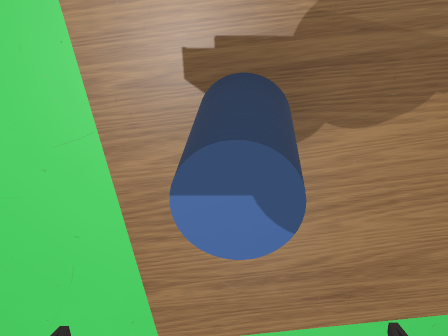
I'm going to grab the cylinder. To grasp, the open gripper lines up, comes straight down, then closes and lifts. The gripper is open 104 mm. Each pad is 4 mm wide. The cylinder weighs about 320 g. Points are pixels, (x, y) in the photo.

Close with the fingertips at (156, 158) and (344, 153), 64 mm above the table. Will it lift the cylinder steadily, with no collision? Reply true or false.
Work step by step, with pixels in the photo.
Way in: clear.
The fingers overlap it by 54 mm from their tips.
Width at the pads: 62 mm
Once gripped, the pads press on it head-on.
Weight: about 320 g
Center of mass: (242, 153), 3 mm horizontally from the middle of where it's gripped
The pads can hold that.
Answer: true
